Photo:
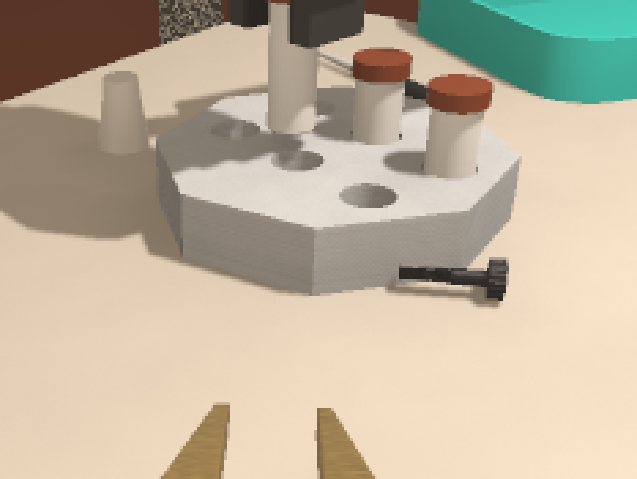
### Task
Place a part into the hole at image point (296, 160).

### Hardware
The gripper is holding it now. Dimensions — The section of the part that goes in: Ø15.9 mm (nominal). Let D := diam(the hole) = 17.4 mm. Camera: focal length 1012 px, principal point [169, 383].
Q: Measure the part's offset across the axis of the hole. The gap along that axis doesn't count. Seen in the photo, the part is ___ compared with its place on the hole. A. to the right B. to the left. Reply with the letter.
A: B
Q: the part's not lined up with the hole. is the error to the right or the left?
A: to the left
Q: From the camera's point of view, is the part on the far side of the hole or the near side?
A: The far side
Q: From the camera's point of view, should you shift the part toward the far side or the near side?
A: The near side
